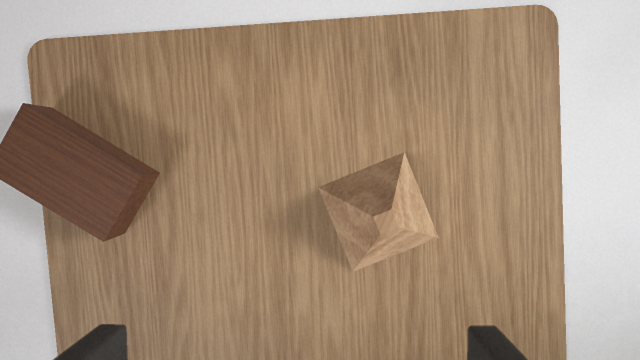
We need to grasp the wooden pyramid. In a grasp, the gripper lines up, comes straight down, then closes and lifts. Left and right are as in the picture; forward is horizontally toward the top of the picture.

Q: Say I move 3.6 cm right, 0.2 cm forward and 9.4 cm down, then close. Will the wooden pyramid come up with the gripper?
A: No.
